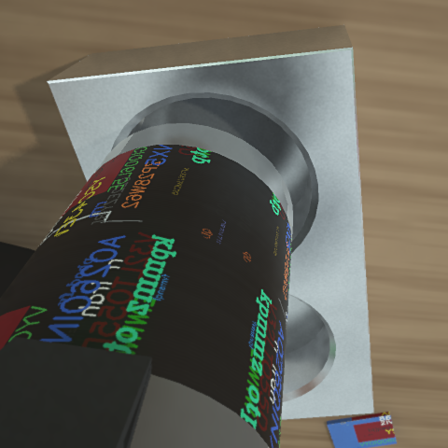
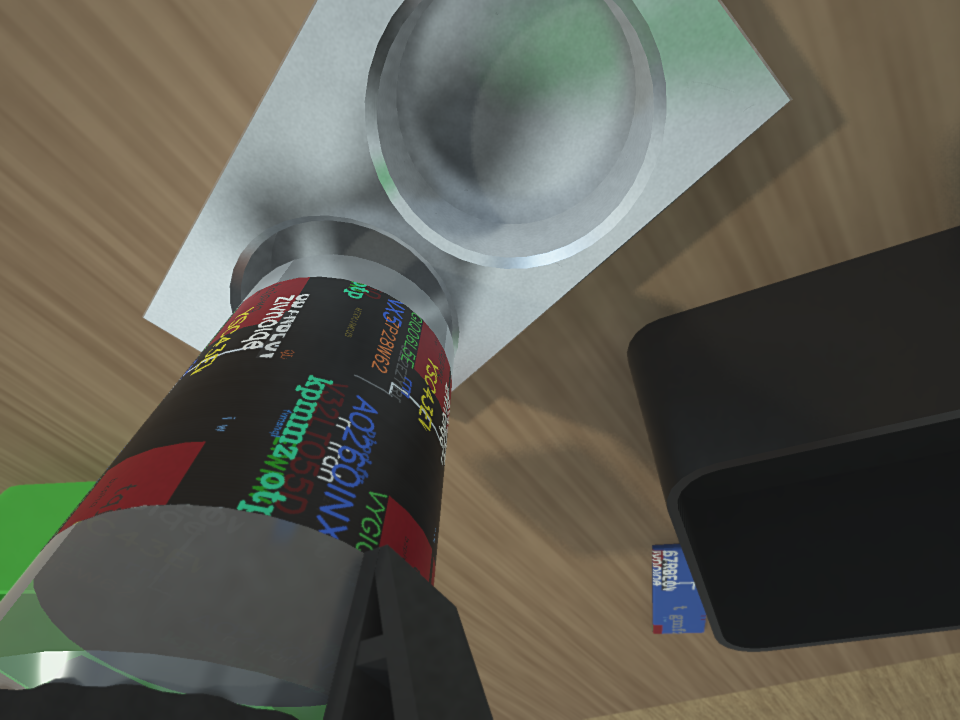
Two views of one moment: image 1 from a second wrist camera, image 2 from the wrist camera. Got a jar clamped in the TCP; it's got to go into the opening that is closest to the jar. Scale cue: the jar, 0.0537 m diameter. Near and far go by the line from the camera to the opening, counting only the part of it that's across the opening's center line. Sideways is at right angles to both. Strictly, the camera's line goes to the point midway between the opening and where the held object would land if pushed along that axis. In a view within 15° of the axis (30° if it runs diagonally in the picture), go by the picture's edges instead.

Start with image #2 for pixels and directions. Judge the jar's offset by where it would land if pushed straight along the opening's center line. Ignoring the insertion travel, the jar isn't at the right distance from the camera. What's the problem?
It's too far from the camera.
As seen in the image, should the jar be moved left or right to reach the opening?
Left
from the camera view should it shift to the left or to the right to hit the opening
to the left
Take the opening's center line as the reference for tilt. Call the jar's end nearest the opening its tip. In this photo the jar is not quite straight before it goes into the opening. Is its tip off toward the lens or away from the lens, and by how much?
Away from the lens, 3°
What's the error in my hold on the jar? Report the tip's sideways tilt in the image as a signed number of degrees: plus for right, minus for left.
-2°
